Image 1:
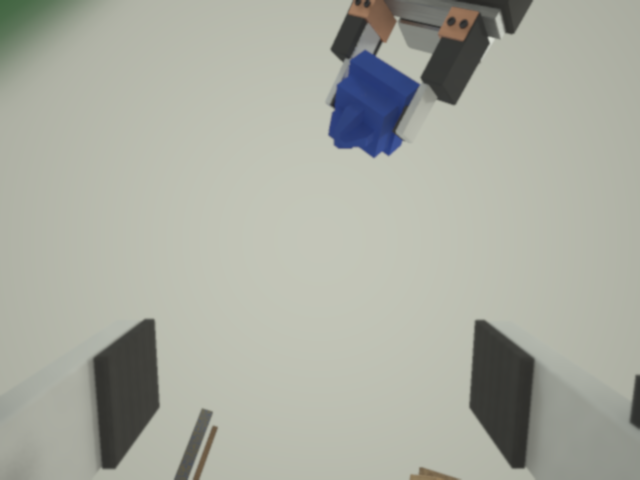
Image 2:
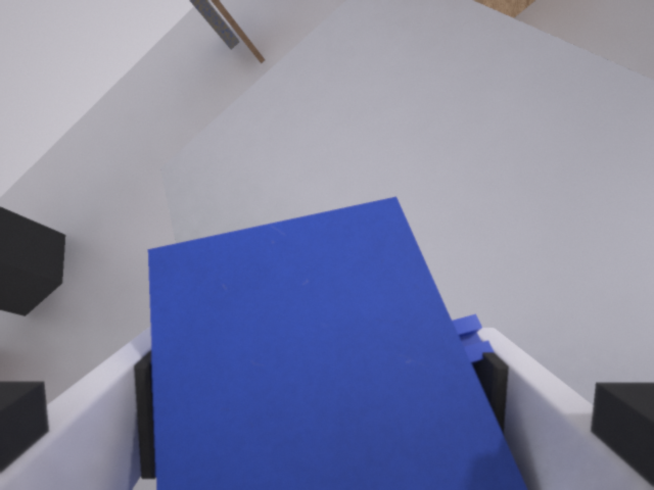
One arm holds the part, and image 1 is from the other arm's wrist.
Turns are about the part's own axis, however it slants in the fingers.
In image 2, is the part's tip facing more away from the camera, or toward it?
away
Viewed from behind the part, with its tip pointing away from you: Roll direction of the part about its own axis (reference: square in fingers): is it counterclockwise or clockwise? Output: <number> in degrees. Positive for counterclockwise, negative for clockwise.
15
